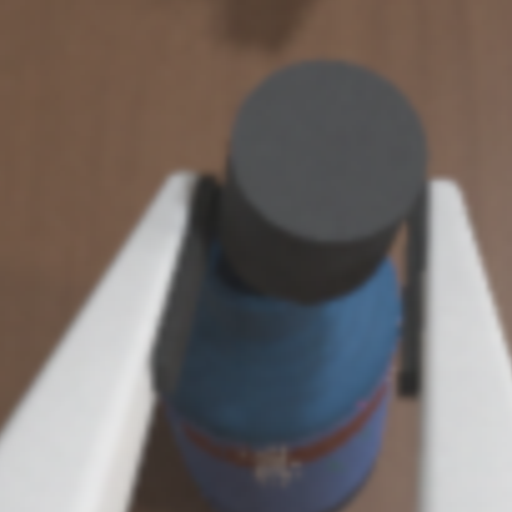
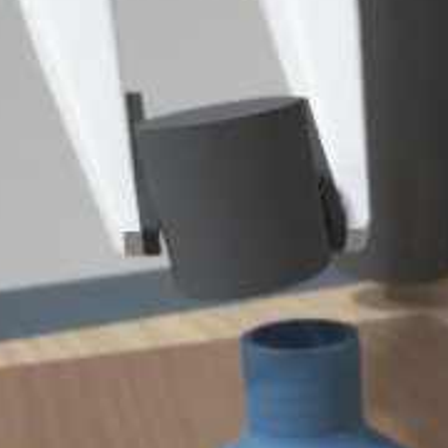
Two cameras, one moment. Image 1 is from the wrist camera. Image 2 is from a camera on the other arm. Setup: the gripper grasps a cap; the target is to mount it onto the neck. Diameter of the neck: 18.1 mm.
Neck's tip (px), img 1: [263, 243]
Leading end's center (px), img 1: [306, 219]
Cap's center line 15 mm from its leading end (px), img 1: [322, 172]
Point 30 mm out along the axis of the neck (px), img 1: [253, 152]
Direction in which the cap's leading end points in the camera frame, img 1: [-0.21, 0.49, 0.85]
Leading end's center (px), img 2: [255, 274]
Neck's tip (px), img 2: [299, 333]
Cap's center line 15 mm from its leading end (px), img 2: [231, 168]
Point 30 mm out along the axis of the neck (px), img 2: [284, 122]
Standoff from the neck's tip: 9.5 mm
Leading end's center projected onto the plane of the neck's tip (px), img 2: [261, 338]
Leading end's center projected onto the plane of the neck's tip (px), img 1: [307, 245]

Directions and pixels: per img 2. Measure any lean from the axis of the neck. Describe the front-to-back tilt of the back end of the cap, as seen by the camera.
Leaning toward the camera

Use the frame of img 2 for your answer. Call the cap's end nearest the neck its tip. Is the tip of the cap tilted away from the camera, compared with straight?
Yes

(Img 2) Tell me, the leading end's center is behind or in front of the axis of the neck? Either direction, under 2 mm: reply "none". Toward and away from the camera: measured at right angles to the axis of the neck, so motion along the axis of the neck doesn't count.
none
